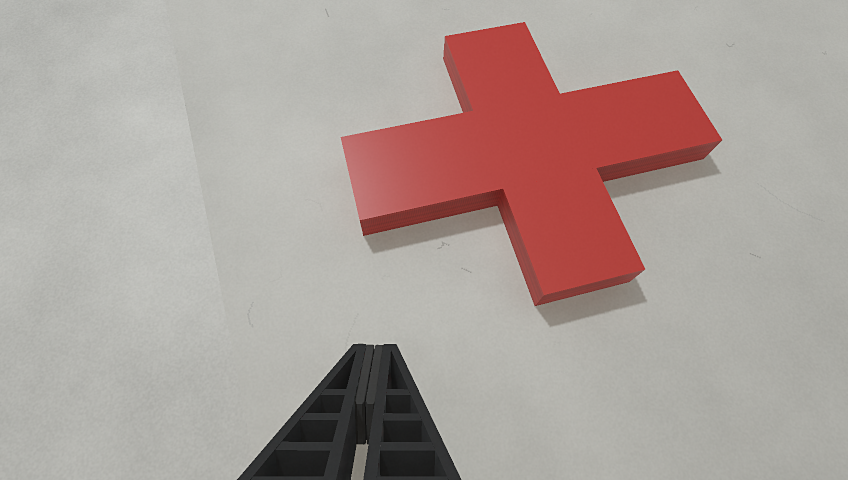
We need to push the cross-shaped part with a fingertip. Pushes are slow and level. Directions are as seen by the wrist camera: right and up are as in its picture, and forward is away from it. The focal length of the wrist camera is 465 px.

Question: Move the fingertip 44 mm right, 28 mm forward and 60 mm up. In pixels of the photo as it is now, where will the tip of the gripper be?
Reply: [527, 145]

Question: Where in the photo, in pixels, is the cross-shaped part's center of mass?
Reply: [529, 148]

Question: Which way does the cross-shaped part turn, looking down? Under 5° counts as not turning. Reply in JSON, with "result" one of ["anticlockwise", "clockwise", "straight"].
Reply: {"result": "straight"}

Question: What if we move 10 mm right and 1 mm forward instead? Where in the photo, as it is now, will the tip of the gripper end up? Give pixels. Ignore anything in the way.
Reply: [414, 361]
